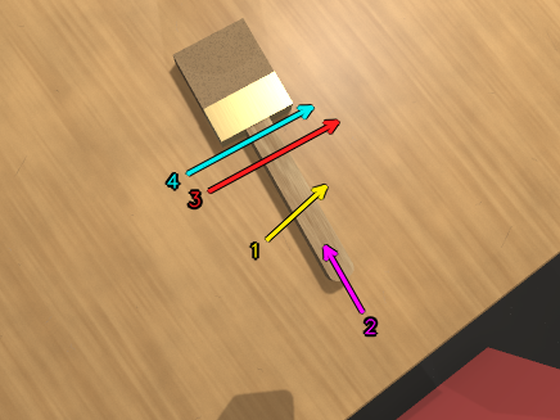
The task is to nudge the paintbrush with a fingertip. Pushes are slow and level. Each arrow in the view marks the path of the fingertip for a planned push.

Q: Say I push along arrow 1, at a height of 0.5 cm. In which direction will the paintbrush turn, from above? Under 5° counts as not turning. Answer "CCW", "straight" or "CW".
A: CCW
